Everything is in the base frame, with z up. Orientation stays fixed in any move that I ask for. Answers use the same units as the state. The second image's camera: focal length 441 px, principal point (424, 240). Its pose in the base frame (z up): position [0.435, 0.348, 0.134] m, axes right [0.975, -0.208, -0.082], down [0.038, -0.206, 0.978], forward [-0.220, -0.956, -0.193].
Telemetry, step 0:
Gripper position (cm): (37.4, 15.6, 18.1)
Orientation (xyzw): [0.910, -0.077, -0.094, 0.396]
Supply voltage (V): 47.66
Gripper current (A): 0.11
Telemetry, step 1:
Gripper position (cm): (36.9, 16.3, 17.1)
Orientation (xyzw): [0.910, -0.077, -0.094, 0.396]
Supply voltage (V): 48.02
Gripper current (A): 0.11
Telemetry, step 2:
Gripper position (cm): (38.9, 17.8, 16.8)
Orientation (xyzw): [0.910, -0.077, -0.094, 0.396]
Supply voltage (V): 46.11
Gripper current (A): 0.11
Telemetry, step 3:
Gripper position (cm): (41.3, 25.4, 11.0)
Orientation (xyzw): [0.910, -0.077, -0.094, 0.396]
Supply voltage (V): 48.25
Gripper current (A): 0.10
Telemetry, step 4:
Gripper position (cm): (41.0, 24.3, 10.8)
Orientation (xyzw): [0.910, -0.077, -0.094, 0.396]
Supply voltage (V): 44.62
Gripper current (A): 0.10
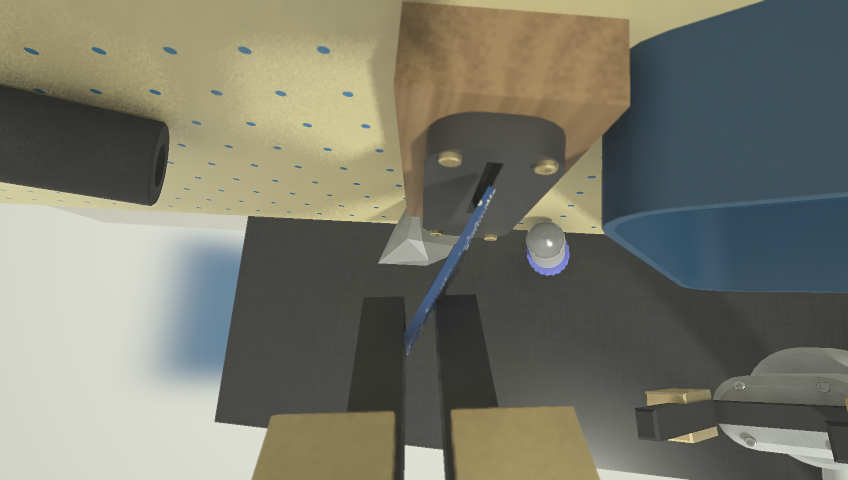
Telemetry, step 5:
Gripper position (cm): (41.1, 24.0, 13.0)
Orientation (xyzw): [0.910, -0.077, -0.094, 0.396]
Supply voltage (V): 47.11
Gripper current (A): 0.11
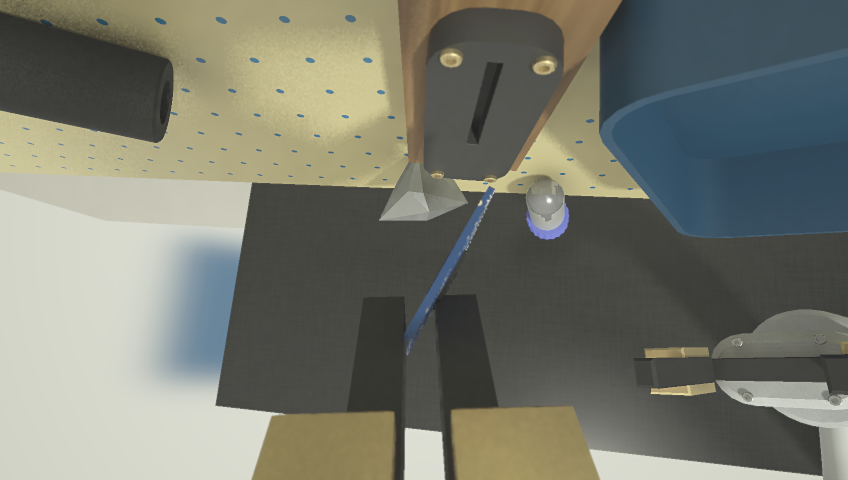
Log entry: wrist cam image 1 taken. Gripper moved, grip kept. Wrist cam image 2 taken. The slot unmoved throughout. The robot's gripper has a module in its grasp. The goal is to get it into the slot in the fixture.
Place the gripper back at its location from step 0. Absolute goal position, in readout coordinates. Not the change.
(37.4, 15.6, 18.1)
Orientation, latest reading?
[0.910, -0.077, -0.094, 0.396]
